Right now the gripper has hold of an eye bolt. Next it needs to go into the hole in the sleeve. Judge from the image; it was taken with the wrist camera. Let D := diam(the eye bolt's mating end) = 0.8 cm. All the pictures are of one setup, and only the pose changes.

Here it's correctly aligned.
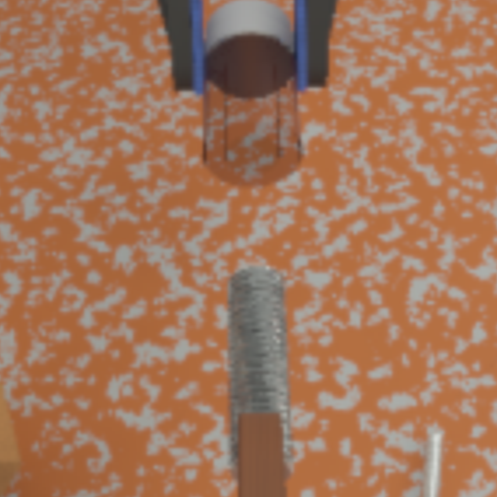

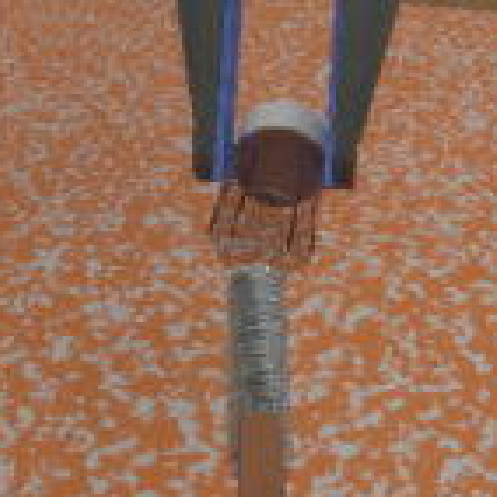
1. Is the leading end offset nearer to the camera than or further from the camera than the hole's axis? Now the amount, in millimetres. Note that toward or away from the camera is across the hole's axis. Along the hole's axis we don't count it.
Further, 3 mm
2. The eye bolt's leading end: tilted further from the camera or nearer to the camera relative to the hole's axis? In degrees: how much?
Nearer, 16°
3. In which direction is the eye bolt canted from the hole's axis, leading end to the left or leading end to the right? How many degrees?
Left, 11°
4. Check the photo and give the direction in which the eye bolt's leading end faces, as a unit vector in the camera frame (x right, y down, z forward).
[-0.03, -0.89, 0.46]

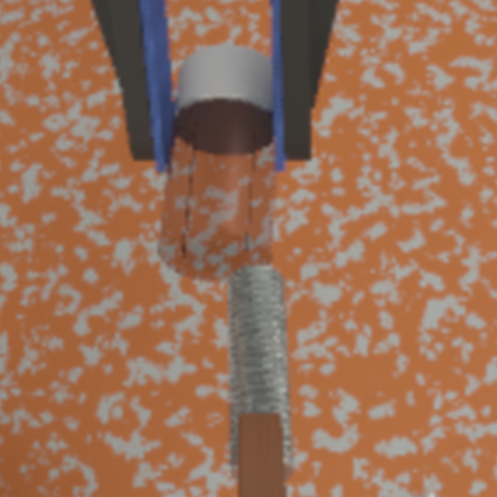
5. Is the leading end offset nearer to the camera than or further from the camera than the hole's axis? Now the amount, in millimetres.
Further, 3 mm
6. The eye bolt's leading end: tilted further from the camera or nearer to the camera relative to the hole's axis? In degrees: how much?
Further, 11°
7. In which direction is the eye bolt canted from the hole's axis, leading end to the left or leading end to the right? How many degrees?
Left, 4°
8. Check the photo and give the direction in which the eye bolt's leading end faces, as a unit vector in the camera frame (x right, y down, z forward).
[-0.03, -0.89, 0.46]

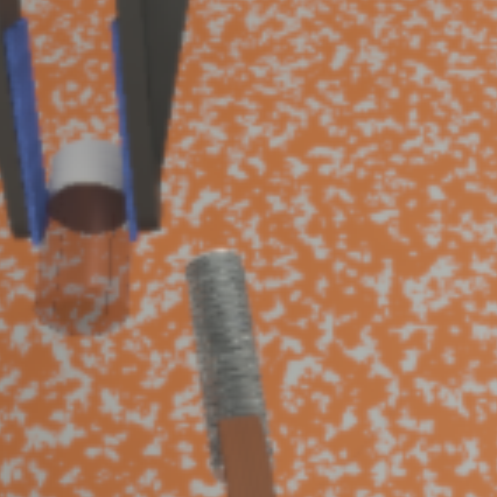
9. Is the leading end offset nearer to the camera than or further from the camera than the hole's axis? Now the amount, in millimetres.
Nearer, 28 mm
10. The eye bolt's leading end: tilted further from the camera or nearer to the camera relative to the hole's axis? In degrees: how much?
Nearer, 3°
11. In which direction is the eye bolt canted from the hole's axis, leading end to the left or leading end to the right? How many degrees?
Left, 7°
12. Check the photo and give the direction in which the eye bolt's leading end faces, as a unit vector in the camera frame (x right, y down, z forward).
[-0.15, -0.93, 0.34]

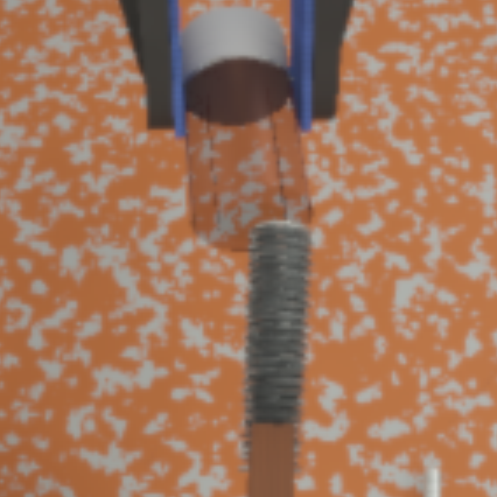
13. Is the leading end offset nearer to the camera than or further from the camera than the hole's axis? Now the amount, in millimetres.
Nearer, 3 mm
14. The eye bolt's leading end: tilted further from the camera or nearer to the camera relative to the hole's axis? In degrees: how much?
Nearer, 15°
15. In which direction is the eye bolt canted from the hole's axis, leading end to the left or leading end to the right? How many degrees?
Right, 10°
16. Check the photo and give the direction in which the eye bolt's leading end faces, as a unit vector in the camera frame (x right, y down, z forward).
[0.05, -1.00, 0.06]

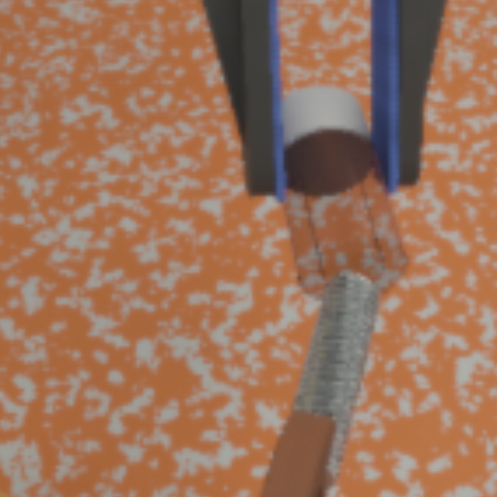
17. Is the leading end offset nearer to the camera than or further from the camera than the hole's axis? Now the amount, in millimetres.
Further, 1 mm
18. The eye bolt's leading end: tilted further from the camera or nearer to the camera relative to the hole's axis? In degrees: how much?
Further, 6°
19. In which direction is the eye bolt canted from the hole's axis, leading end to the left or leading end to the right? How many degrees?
Right, 21°
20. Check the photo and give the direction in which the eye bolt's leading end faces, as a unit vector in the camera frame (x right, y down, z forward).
[0.24, -0.85, 0.47]

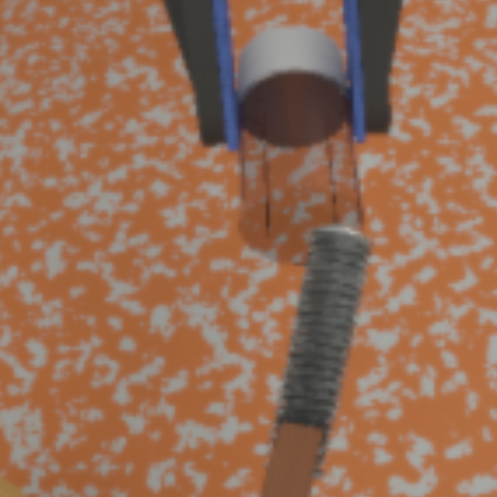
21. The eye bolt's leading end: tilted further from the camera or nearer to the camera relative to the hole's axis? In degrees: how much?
Nearer, 23°
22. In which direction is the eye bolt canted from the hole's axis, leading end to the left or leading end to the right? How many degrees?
Right, 16°
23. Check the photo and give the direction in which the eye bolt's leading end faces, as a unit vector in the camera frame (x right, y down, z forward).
[0.21, -0.98, 0.06]

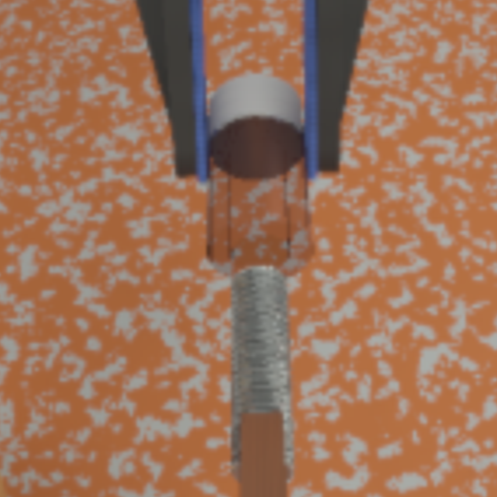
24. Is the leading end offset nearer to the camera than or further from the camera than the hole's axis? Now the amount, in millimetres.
Nearer, 2 mm
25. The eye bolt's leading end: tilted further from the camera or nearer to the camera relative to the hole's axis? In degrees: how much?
Further, 1°
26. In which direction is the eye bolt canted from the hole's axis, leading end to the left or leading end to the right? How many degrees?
Right, 1°
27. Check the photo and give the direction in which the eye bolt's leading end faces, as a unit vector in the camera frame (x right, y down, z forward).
[-0.02, -0.88, 0.47]
